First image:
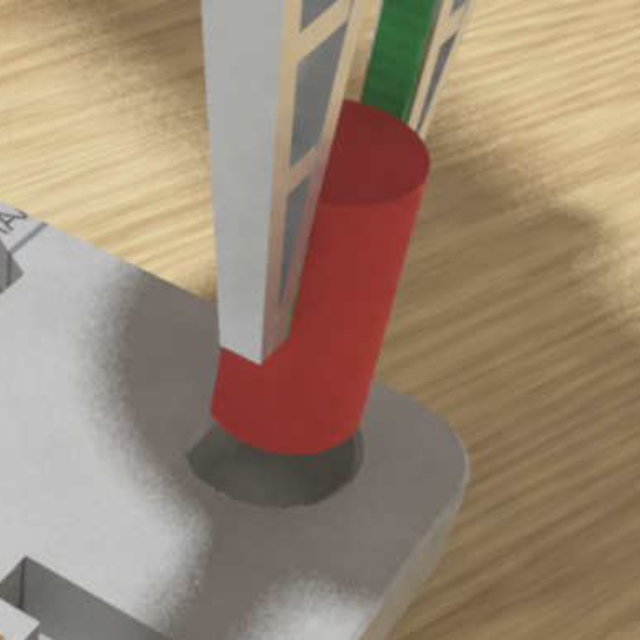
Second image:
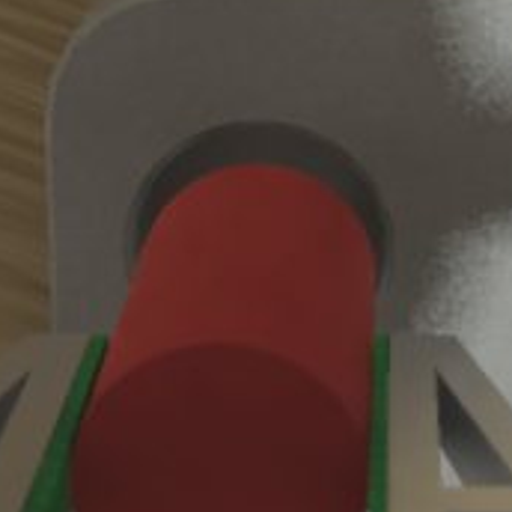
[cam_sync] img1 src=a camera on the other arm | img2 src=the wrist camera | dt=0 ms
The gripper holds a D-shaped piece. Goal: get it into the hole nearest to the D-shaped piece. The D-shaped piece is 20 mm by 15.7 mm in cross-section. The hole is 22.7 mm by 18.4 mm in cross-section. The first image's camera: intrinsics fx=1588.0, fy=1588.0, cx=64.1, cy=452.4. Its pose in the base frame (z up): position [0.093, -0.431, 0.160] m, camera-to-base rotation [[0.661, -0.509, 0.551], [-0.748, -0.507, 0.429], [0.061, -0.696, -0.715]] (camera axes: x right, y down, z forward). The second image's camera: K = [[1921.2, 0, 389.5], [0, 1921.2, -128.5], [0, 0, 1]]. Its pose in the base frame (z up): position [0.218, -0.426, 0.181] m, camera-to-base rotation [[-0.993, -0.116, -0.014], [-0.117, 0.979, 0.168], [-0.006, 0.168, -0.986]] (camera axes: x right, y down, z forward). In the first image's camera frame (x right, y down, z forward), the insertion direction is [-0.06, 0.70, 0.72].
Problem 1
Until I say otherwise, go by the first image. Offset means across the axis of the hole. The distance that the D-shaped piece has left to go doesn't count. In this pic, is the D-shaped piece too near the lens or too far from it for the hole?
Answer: Too near
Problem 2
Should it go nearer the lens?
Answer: No
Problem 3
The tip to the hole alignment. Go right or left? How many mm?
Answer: Left, 0.7 mm
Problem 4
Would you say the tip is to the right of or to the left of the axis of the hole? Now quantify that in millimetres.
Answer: Right, 0.7 mm
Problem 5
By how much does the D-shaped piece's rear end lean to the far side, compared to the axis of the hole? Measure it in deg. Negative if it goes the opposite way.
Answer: 0
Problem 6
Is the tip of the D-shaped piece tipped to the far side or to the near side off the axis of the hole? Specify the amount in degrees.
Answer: 0°
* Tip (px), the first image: (283, 395)
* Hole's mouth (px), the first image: (268, 437)
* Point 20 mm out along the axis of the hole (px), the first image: (294, 318)
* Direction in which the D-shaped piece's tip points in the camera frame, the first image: [-0.06, 0.69, 0.72]
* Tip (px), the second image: (257, 276)
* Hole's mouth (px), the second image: (259, 251)
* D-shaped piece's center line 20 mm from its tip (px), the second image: (239, 377)
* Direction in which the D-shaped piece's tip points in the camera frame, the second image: [0.00, -0.17, 0.99]
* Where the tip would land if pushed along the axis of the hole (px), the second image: (264, 242)
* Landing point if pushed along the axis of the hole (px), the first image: (272, 442)
